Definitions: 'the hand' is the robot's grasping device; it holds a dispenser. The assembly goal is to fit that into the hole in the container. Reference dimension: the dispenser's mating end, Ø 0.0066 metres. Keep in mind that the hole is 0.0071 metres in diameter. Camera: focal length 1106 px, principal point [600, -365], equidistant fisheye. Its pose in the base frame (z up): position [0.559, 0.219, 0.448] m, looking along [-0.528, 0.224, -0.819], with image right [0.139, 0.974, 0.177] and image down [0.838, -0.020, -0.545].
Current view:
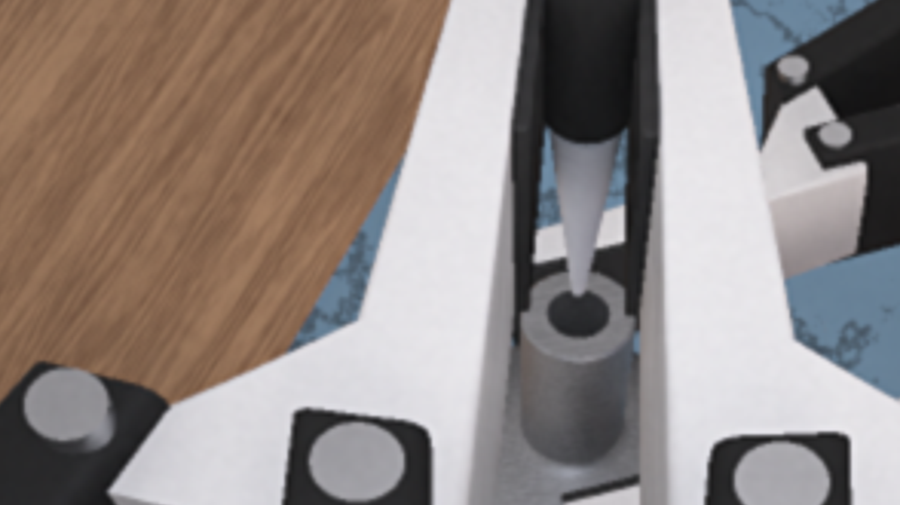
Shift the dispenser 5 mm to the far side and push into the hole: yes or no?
Yes. It's already straight, so go ahead.
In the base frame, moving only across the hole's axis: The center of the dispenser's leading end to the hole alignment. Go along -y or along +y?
+y
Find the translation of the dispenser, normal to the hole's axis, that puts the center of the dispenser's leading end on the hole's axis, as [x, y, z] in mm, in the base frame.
[-4.0, 1.5, -2.9]
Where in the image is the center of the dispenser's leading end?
[578, 290]
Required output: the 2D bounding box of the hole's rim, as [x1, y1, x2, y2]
[547, 289, 609, 338]
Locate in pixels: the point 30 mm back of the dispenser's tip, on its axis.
[587, 88]
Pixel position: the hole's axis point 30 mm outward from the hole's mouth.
[589, 139]
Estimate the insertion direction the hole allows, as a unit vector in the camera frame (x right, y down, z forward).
[-0.05, 0.93, 0.35]
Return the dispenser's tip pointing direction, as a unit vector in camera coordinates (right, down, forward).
[-0.04, 0.93, 0.35]
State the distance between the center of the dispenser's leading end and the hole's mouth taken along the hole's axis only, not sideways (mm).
12 mm
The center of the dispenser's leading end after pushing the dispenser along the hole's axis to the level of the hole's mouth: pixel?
[574, 350]
